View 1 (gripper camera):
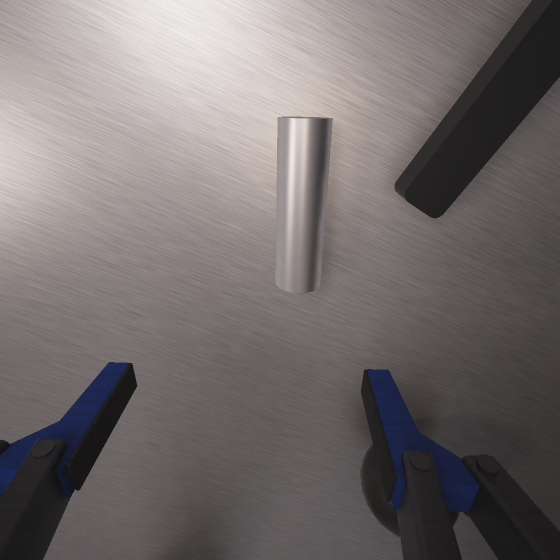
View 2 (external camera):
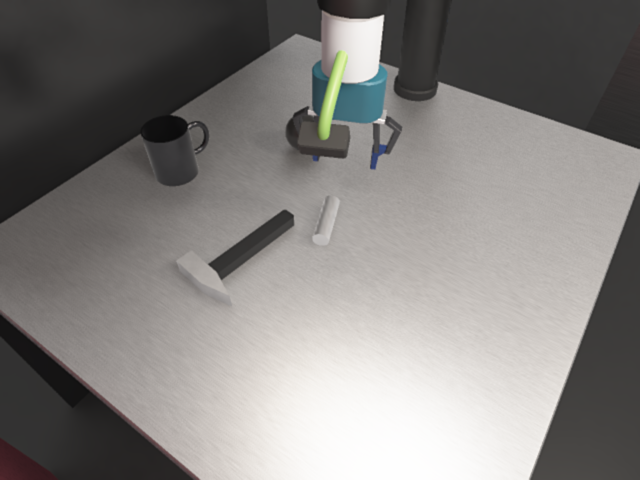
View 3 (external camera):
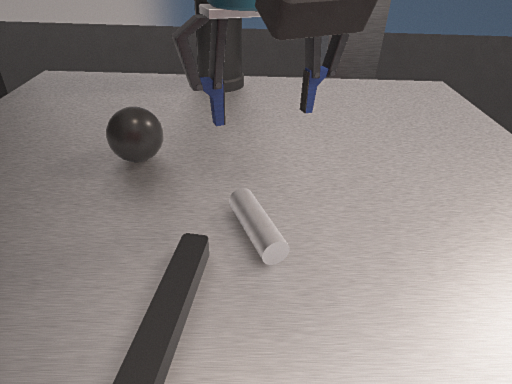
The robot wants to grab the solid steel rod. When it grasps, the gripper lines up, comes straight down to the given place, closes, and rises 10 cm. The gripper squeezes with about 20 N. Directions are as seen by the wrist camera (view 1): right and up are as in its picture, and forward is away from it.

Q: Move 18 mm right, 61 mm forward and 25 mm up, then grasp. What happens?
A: The fingers miss it, and close on air.

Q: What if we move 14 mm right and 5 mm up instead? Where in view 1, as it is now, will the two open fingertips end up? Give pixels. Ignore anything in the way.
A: (176, 360) and (404, 366)

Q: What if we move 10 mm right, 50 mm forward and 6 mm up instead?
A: (200, 333) and (359, 337)

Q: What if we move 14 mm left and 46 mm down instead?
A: (91, 515) and (318, 523)

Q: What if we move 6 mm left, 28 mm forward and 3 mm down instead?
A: (147, 364) and (329, 369)

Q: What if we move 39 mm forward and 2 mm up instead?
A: (171, 346) and (341, 350)

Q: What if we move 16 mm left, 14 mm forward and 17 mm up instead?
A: (107, 318) and (309, 323)
